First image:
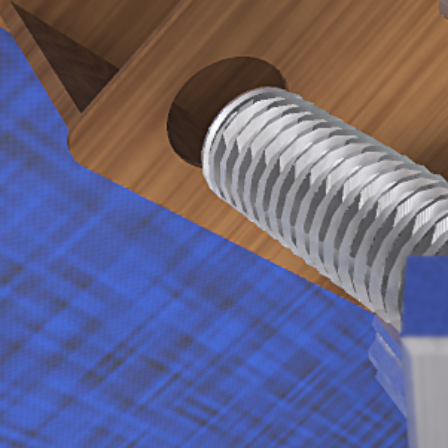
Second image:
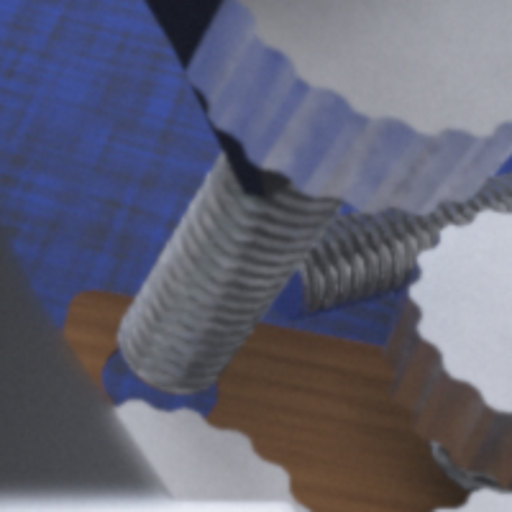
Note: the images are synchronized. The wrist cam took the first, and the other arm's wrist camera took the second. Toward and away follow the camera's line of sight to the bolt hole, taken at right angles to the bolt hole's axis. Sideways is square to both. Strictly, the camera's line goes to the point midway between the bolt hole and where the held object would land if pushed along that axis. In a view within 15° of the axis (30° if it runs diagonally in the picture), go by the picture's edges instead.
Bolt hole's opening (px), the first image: [230, 114]
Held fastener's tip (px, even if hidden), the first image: [255, 144]
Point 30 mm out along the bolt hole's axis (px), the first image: [317, 220]
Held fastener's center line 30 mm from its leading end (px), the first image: [378, 224]
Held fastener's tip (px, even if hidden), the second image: [169, 350]
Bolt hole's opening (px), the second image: [160, 382]
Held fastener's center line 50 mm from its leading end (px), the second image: [289, 166]
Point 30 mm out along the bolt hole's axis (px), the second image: [190, 272]
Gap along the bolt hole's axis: 9.2 mm
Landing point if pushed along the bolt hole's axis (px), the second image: [160, 382]
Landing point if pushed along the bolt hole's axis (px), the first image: [230, 114]

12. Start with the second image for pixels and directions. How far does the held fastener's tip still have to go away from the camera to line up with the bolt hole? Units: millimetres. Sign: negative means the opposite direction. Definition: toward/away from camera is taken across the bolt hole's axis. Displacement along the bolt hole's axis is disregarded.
0.0

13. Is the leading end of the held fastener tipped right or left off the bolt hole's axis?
Left
